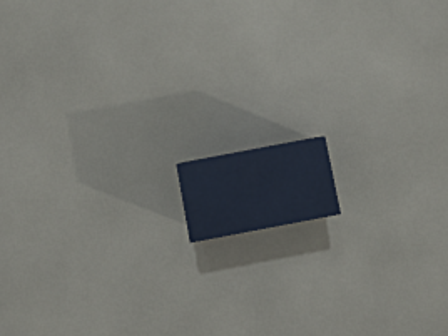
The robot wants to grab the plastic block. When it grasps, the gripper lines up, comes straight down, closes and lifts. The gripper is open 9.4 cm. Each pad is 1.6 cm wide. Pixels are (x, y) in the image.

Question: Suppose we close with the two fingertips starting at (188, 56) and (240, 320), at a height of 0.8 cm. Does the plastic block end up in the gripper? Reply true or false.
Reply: true
